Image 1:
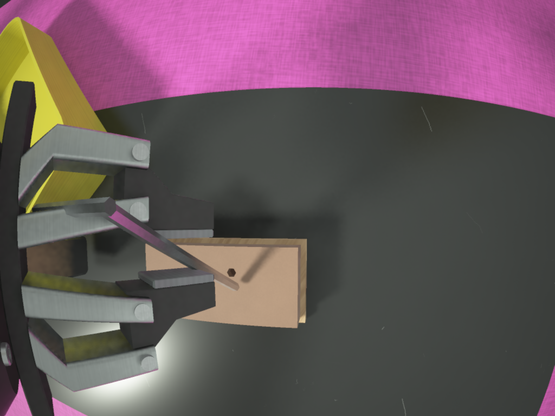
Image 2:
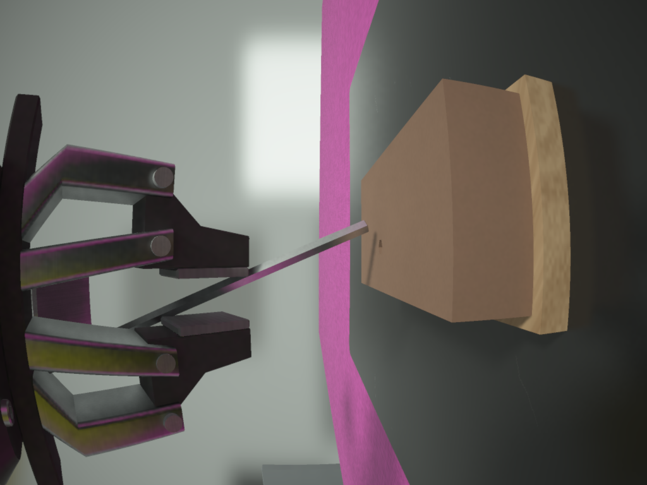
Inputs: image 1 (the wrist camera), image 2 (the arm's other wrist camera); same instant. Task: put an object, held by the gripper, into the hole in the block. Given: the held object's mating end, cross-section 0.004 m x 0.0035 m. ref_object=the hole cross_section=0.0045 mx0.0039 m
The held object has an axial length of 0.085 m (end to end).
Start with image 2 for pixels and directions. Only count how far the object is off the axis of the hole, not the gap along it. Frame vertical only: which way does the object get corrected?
Toward the bottom
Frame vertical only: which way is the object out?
Toward the top
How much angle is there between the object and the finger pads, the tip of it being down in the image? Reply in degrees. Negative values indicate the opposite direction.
-23
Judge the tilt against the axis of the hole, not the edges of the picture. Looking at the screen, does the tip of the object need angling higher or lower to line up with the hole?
Lower
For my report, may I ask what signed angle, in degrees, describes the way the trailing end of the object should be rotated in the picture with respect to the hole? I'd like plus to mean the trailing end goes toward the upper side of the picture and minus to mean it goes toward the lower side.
+23°
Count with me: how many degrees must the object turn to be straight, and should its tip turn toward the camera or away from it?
6 degrees, toward the camera.
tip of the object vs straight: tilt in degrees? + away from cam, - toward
+6°
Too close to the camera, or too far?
Too far.
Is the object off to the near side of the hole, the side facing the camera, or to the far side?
far
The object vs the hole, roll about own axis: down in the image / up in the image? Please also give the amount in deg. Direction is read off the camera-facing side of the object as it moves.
Hard to tell from this view: somewhere between 8° up and 20° down. I'd look again from closer, or from another side.
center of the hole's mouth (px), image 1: [231, 272]
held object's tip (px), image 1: [235, 287]
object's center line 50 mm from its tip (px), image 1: [178, 254]
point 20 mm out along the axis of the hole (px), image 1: [215, 281]
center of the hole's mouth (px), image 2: [380, 246]
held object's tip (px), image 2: [366, 225]
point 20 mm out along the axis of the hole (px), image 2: [306, 246]
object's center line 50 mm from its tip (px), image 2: [199, 297]
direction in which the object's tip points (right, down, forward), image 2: [0.91, -0.39, 0.14]
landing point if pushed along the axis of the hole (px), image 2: [377, 226]
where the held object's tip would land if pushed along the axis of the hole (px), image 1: [237, 285]
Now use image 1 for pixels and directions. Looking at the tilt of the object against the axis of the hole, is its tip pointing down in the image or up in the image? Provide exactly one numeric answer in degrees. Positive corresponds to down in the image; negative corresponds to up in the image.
23
